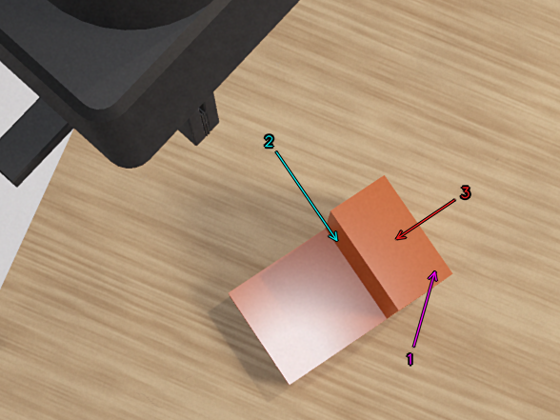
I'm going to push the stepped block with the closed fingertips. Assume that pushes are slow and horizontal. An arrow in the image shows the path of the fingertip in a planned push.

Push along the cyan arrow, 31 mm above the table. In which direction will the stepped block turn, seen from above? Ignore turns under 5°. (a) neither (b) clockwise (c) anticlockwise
a
